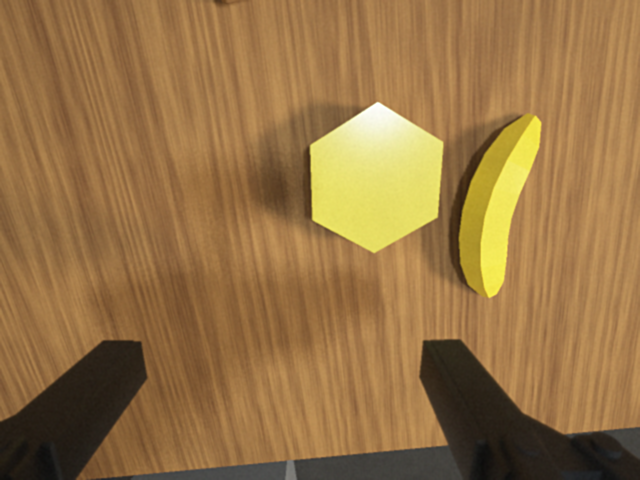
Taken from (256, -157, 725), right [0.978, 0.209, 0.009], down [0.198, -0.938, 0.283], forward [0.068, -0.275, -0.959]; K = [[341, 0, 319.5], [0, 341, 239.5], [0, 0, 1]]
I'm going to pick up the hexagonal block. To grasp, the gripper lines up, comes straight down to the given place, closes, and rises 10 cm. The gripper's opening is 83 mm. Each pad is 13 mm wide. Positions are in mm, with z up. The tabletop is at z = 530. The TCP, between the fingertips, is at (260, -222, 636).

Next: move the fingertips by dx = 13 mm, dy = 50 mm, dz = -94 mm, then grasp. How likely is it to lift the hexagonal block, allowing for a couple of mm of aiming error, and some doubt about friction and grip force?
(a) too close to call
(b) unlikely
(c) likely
b

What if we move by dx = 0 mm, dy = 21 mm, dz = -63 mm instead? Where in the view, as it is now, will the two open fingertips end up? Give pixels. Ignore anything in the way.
(214, 236) and (393, 236)

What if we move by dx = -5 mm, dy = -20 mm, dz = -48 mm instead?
(182, 329) and (365, 328)

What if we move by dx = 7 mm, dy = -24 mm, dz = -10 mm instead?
(175, 403) and (411, 402)

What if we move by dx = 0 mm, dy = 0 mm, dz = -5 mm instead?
(153, 349) and (415, 348)

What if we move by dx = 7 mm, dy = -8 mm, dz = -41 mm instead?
(208, 318) and (402, 318)

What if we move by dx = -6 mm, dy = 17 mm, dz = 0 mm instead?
(126, 306) and (415, 305)
